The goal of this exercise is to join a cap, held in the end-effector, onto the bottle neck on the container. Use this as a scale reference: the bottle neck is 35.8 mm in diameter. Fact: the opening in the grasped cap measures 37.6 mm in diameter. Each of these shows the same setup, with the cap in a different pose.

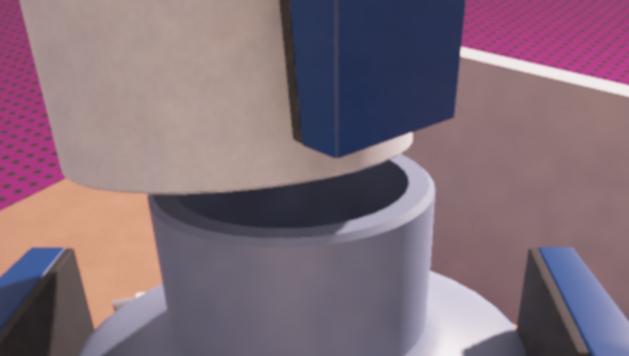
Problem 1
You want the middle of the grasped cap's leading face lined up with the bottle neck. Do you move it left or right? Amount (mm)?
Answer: 5.9 mm right
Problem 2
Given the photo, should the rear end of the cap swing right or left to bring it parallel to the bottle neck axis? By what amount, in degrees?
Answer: 2° right
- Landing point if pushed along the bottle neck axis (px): [245, 180]

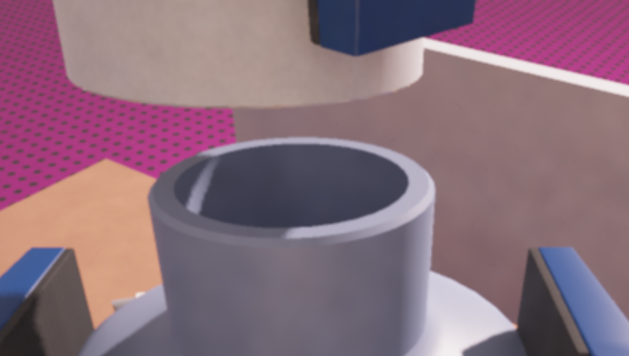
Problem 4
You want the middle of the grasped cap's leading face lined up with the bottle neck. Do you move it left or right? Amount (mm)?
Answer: 4.3 mm right
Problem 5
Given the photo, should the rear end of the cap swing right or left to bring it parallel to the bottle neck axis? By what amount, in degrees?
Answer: 1° left
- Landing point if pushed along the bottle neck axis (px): [258, 167]

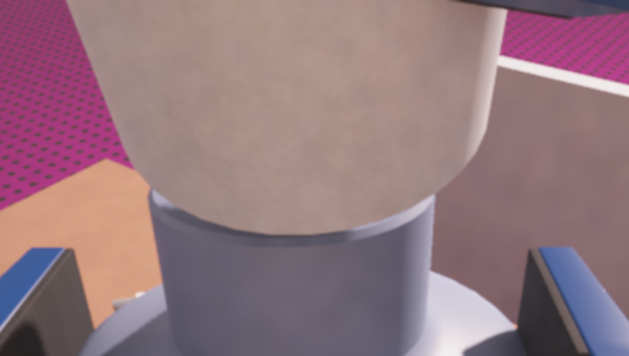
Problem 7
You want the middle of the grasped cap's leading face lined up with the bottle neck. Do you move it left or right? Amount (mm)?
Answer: 1.9 mm left
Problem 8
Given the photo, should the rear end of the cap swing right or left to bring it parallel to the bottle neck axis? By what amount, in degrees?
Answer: 3° right
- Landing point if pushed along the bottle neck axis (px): [308, 187]

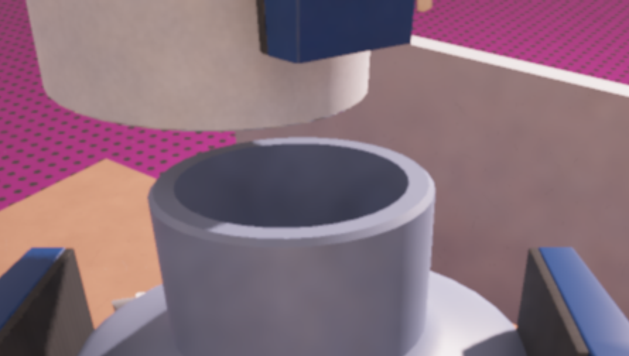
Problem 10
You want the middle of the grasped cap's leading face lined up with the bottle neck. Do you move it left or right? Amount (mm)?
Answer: 9.2 mm right
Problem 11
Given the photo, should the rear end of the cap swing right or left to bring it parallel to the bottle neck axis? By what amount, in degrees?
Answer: 3° left
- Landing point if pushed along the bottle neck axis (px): [219, 149]

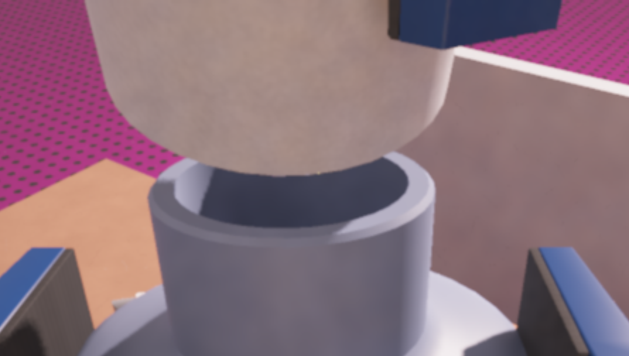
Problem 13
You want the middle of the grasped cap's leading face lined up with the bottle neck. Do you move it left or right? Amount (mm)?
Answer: 0.7 mm right
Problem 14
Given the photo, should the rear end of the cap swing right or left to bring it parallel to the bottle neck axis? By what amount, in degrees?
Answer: 2° left
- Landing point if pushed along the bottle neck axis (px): [286, 163]

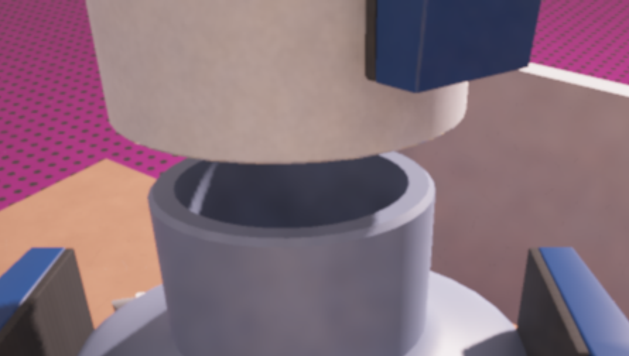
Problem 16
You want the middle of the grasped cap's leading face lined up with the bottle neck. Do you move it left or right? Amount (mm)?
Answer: 0.2 mm left
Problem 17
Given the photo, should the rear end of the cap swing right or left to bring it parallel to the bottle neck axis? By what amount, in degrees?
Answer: 0°
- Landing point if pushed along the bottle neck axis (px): [294, 177]

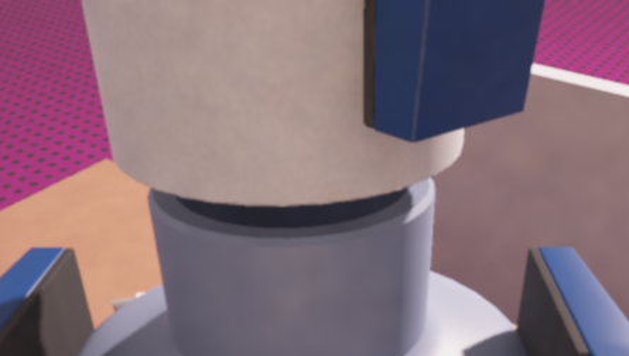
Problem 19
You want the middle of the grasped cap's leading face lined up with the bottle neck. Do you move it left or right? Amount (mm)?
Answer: 0.0 mm
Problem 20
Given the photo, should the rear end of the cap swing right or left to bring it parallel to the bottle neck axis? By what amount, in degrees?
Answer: 0°
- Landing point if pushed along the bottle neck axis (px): [292, 179]

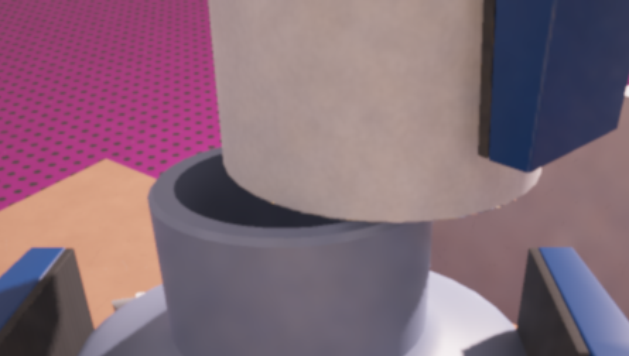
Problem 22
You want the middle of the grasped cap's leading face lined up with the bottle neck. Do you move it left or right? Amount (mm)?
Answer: 11.5 mm left
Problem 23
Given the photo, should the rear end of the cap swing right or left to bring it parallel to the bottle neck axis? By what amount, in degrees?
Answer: 1° left
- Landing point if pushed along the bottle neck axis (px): [381, 162]
